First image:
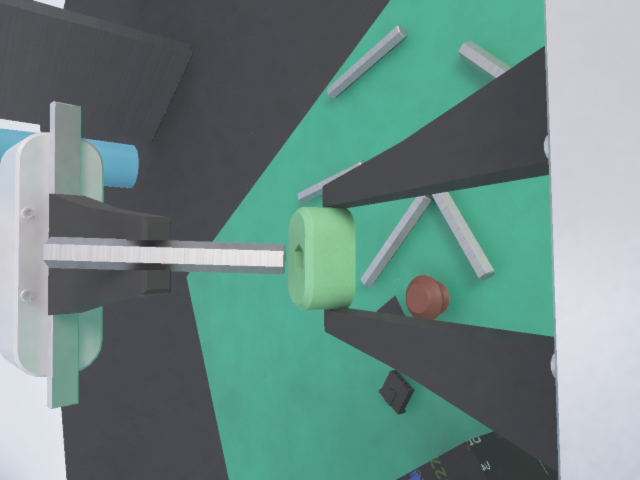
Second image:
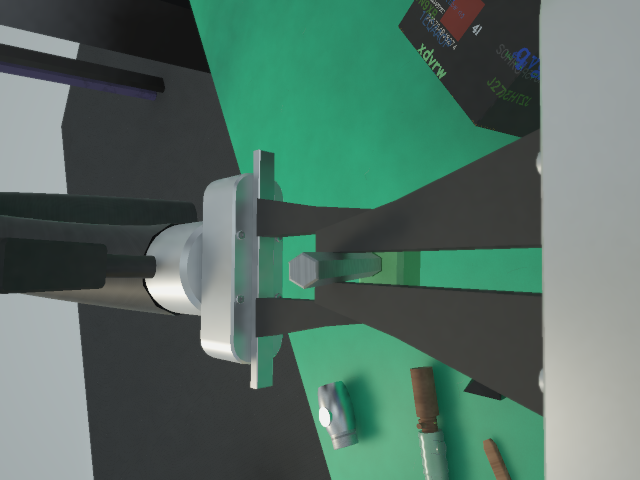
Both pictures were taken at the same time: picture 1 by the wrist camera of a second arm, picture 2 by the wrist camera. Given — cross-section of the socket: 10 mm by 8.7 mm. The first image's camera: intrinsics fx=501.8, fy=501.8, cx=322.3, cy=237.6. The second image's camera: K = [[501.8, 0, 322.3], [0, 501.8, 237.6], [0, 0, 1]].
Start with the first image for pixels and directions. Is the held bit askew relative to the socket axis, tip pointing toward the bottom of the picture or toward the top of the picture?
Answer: down
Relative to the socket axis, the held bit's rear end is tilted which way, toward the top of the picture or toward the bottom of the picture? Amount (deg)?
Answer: up, 2.2°
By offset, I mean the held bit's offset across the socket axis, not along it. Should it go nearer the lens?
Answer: Yes
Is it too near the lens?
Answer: No
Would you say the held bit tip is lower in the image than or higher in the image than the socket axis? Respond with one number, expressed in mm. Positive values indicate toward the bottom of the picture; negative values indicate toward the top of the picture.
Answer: -0.1
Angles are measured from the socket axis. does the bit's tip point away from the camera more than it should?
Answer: no
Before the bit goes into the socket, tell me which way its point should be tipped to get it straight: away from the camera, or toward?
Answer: Away
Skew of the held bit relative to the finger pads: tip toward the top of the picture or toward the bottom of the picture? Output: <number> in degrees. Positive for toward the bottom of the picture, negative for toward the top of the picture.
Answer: 1.9
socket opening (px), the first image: [298, 259]
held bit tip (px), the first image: [285, 259]
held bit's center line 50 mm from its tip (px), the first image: [123, 254]
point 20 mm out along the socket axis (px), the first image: [235, 260]
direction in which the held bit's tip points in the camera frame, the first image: [1.00, 0.03, 0.06]
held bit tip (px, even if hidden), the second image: [371, 264]
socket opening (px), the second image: [372, 264]
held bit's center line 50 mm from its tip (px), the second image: [330, 268]
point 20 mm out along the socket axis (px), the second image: [344, 263]
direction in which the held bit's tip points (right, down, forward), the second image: [0.33, 0.03, 0.94]
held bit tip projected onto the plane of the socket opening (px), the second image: [376, 264]
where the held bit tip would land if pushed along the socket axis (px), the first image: [297, 259]
